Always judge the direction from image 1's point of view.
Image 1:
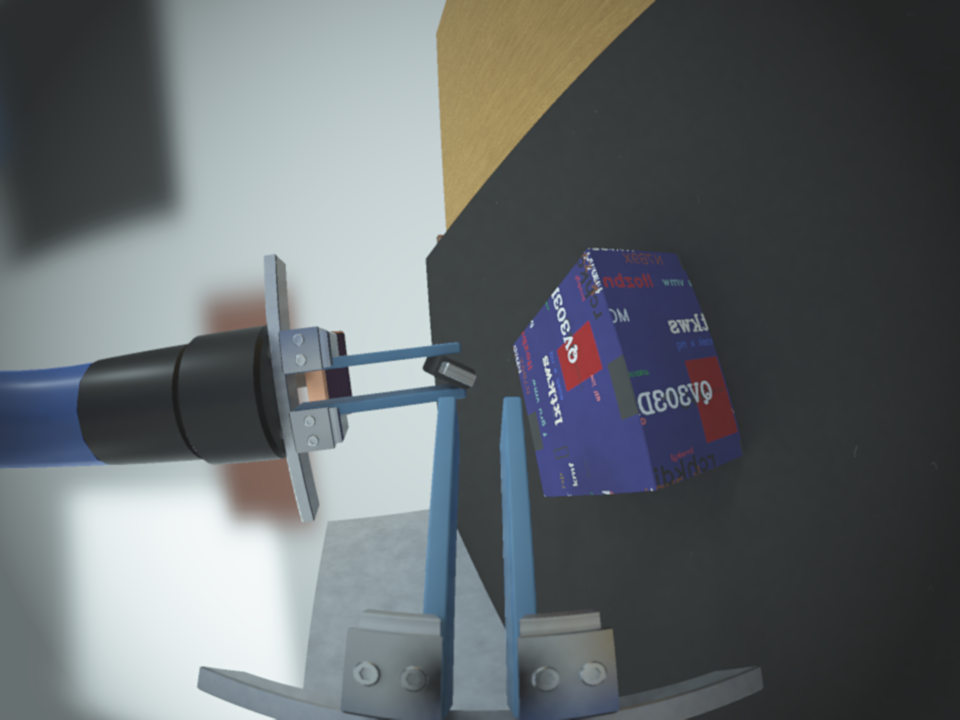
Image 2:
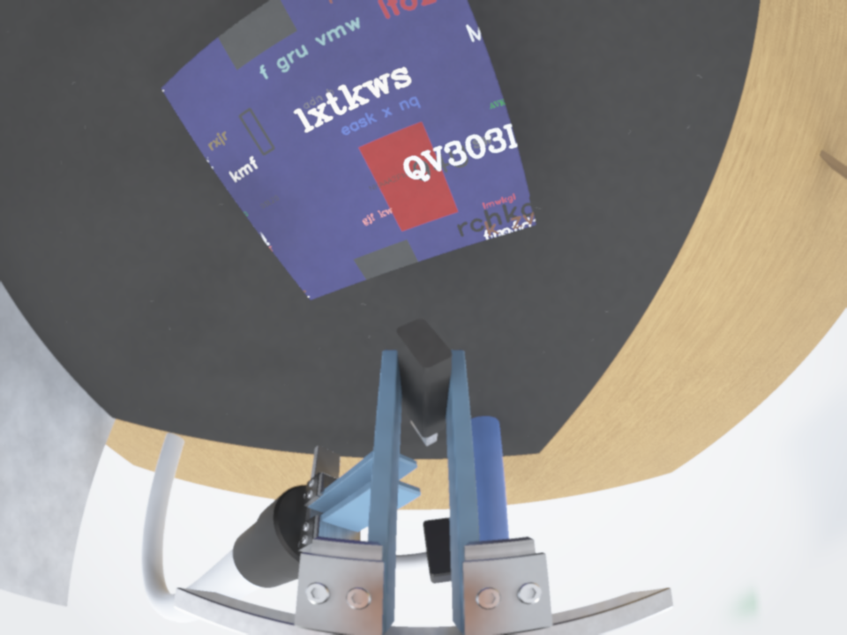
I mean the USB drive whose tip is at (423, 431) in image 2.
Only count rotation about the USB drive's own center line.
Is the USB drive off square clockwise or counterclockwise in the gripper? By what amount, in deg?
clockwise, 31°

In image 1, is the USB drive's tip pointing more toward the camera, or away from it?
toward
